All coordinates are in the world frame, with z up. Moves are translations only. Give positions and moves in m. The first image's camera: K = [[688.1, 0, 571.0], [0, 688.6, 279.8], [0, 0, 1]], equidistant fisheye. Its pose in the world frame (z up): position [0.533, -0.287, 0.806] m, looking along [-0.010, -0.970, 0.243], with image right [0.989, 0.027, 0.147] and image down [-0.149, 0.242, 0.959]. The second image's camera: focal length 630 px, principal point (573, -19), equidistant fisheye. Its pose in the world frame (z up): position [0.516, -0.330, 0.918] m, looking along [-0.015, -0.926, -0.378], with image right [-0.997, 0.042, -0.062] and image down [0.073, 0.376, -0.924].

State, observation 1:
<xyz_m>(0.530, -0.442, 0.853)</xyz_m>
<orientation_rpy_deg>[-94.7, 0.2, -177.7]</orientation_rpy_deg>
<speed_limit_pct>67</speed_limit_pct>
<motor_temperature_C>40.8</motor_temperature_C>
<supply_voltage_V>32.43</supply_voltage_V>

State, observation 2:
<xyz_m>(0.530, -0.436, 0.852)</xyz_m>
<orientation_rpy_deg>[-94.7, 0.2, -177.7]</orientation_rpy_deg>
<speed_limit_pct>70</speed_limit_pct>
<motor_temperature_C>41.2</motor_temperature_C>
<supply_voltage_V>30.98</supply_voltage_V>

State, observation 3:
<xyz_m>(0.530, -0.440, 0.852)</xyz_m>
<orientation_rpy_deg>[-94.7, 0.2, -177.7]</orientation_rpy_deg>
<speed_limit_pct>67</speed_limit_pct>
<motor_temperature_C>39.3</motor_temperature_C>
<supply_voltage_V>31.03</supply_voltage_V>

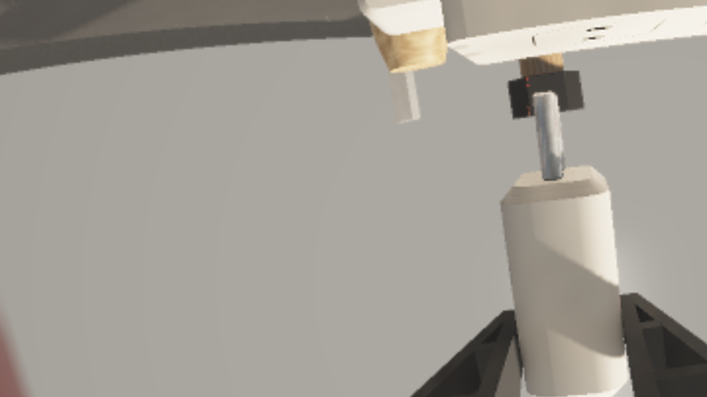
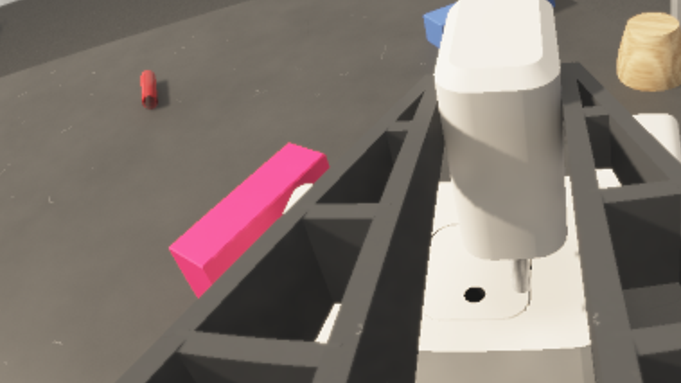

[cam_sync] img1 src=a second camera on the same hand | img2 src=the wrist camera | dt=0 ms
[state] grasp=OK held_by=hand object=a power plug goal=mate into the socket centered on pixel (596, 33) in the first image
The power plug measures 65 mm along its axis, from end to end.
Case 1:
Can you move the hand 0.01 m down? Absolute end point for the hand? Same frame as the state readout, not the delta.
(0.530, -0.440, 0.842)

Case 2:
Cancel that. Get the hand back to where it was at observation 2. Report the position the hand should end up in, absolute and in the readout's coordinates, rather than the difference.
(0.530, -0.436, 0.852)
